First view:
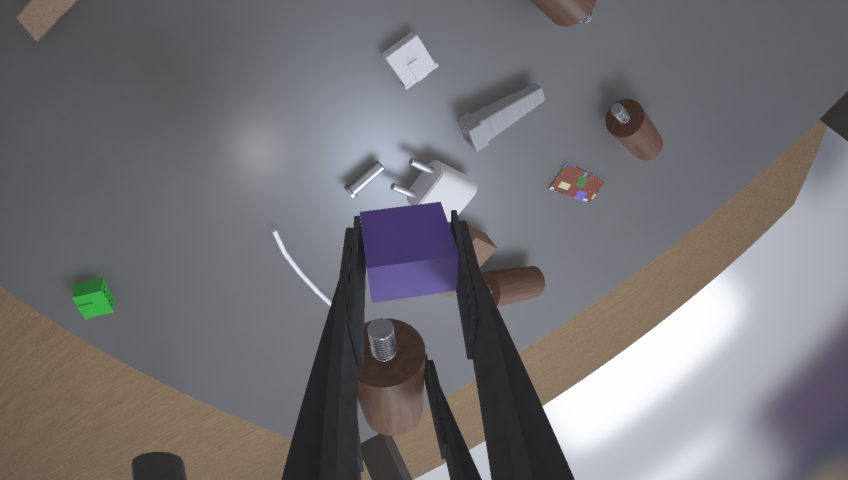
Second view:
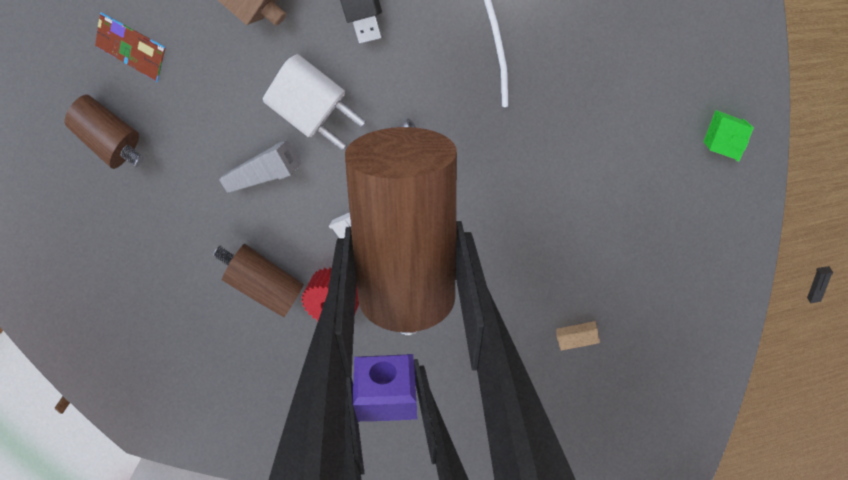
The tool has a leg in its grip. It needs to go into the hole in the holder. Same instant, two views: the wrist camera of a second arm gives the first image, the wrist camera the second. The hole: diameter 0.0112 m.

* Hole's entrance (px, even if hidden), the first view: [408, 268]
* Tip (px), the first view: [380, 328]
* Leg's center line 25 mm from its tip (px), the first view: [385, 363]
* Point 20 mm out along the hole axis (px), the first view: [411, 308]
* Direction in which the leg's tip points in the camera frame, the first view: [-0.01, -0.73, -0.68]
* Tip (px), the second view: [408, 325]
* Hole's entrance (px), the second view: [382, 372]
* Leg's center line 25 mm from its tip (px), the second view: [405, 274]
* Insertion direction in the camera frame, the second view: [0.01, 0.77, 0.63]
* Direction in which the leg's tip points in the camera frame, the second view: [0.01, 0.78, 0.63]
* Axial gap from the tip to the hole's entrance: 29.3 mm
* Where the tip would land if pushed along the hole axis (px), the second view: [410, 370]
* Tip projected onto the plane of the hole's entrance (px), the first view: [372, 273]
